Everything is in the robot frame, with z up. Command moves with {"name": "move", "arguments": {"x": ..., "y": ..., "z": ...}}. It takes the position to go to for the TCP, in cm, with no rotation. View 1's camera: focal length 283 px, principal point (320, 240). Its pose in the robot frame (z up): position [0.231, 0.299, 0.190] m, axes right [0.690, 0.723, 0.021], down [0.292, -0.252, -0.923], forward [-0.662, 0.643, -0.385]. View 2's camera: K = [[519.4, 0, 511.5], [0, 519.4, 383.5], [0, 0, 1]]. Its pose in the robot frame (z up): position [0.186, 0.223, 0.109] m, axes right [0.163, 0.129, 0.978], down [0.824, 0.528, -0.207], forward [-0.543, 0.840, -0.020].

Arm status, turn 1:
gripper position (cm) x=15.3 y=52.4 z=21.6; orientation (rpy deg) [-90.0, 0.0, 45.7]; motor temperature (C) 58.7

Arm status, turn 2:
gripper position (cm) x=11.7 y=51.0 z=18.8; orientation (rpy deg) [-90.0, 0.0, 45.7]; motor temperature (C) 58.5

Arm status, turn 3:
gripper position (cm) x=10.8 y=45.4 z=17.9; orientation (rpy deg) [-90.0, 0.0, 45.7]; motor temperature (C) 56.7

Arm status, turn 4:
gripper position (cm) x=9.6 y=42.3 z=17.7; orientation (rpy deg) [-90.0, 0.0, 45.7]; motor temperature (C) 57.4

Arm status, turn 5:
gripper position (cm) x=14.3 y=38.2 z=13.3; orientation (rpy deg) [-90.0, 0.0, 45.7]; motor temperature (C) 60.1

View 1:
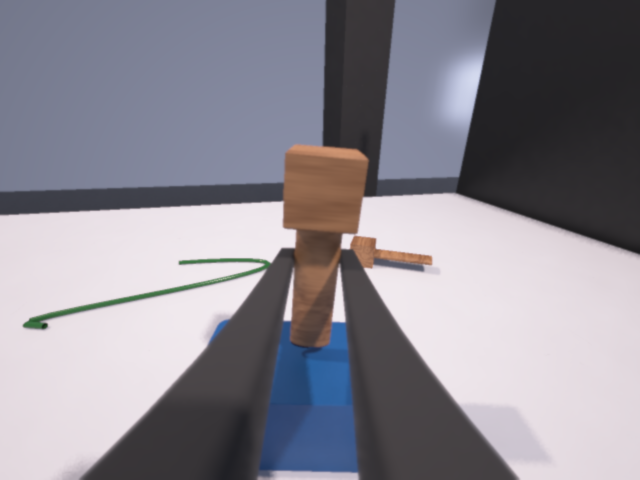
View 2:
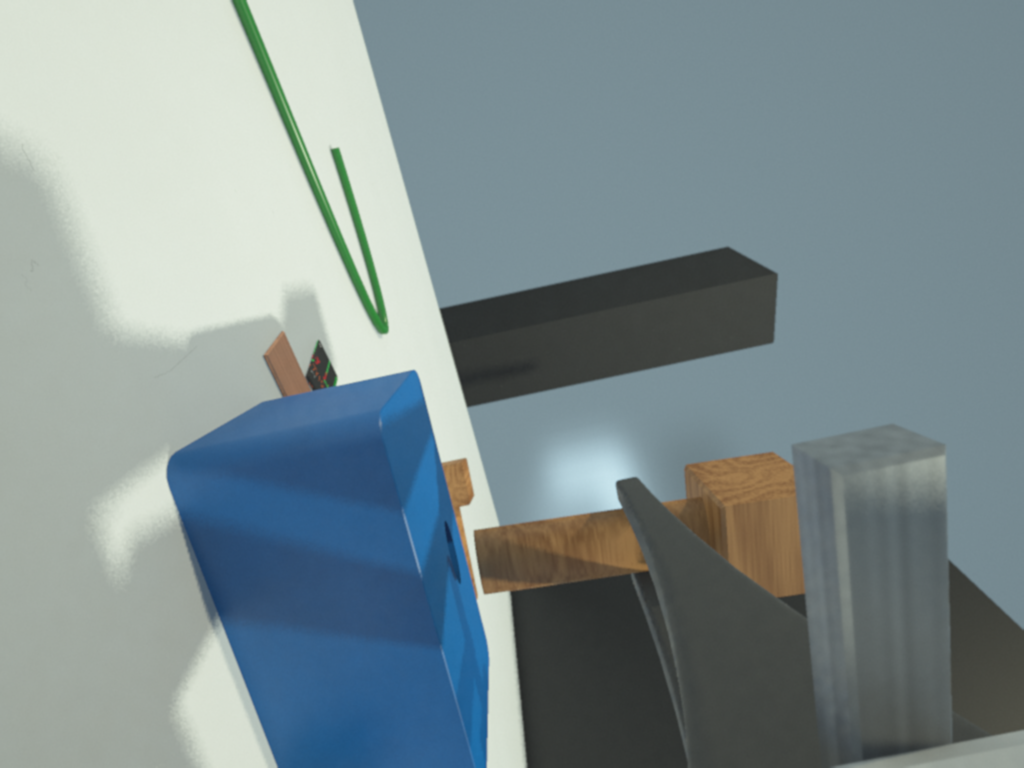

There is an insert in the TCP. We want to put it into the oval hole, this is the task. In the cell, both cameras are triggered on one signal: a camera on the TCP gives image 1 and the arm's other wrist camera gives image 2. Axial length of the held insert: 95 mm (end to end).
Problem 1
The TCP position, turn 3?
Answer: x=10.8 y=45.4 z=17.9
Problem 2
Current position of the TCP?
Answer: x=14.3 y=38.2 z=13.3
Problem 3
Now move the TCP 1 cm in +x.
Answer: {"name": "move", "arguments": {"x": 15.3, "y": 38.2, "z": 13.3}}
